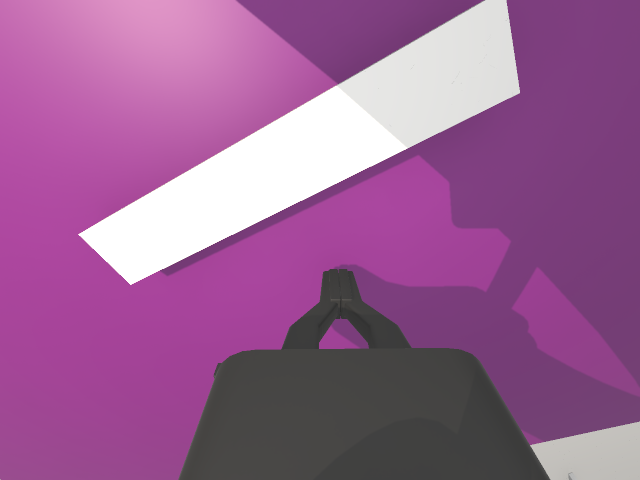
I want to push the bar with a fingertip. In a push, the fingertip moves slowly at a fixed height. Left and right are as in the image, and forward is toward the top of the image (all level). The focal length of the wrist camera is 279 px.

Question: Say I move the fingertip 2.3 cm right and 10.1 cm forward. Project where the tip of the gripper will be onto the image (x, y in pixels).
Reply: (403, 69)

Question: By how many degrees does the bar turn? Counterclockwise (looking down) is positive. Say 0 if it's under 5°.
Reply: 17

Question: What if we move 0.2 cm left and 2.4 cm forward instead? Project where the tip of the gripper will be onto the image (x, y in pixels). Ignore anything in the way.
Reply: (335, 241)
